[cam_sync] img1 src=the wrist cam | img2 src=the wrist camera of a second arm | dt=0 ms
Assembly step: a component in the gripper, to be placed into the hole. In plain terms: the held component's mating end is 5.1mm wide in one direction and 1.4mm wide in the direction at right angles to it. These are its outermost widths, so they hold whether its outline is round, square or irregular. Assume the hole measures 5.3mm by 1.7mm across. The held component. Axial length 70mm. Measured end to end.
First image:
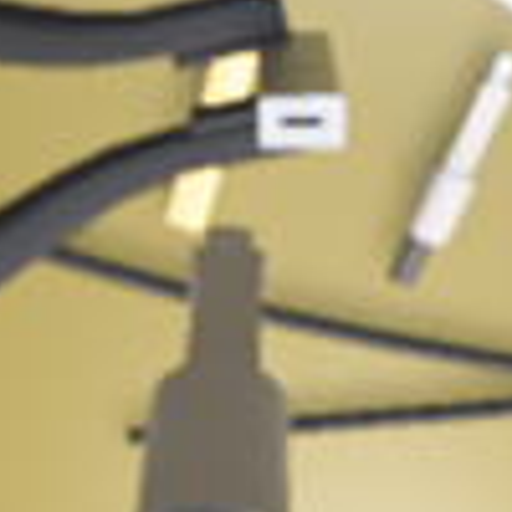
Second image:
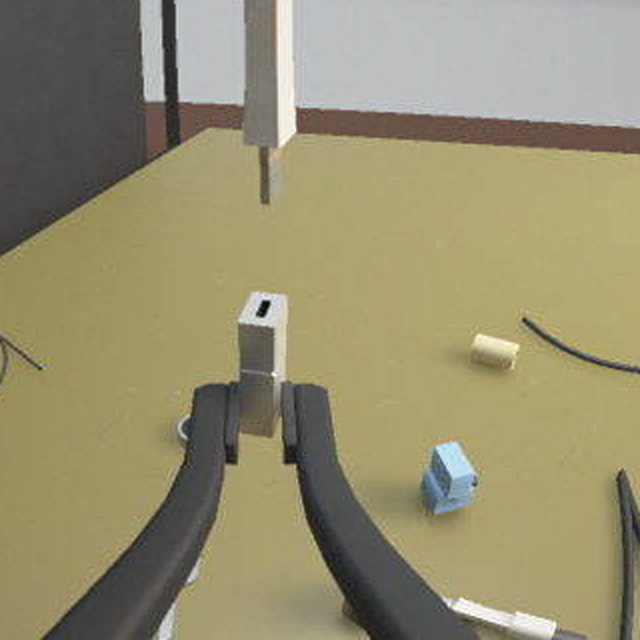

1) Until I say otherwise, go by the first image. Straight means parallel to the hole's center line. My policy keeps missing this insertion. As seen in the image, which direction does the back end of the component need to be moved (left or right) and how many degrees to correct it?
Right, 1.9 degrees

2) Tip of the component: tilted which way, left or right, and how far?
1.9° to the right

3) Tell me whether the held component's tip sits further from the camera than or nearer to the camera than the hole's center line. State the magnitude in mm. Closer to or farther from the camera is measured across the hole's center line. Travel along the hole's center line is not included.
further, 2.1 mm

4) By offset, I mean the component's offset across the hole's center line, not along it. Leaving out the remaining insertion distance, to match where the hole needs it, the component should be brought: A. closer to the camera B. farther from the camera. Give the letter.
A

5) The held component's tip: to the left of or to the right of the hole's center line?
left

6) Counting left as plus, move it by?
-8.6 mm

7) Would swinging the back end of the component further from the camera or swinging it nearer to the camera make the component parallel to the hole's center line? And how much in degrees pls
further, 0.8°
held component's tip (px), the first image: (229, 231)
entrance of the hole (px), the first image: (301, 122)
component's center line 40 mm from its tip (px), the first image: (216, 459)
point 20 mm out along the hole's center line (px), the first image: (312, 198)
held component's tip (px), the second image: (270, 197)
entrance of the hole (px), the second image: (263, 308)
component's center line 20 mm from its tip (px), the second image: (269, 38)
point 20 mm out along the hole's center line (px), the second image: (264, 188)
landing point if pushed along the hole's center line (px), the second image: (268, 341)
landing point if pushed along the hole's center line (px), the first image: (228, 144)

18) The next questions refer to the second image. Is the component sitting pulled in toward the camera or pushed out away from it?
Pulled in toward the camera, 8.8 mm.
